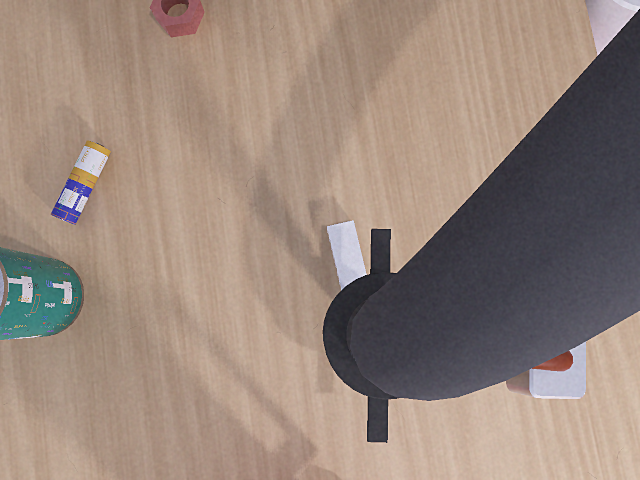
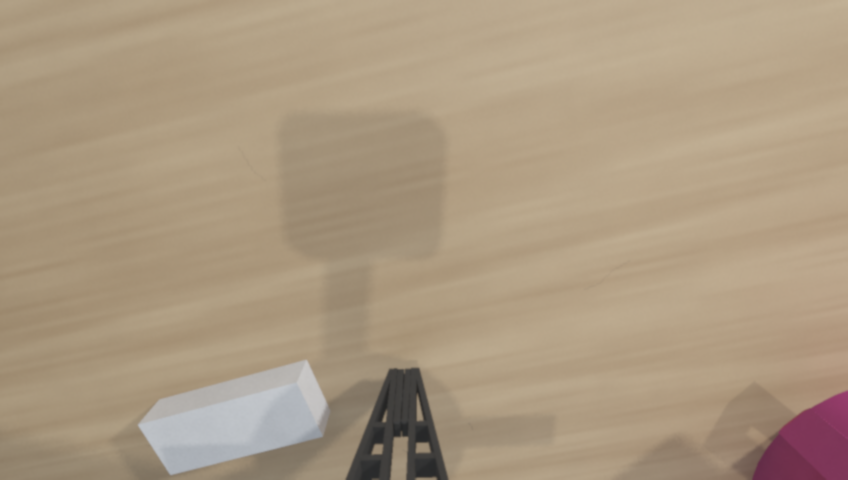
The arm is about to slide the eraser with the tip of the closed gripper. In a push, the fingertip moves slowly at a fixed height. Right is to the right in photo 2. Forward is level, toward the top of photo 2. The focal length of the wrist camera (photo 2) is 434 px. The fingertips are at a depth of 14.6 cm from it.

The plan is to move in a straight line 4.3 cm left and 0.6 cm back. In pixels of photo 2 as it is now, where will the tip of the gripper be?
[278, 389]

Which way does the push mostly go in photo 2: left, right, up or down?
left

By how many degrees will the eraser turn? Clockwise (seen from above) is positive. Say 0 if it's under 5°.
-8
